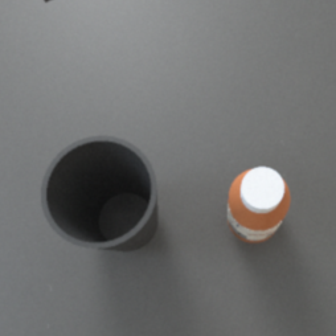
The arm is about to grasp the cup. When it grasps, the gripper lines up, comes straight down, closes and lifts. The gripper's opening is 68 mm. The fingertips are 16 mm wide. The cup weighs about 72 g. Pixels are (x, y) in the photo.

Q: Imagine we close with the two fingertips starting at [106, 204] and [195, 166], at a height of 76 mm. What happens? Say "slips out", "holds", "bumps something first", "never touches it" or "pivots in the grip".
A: holds
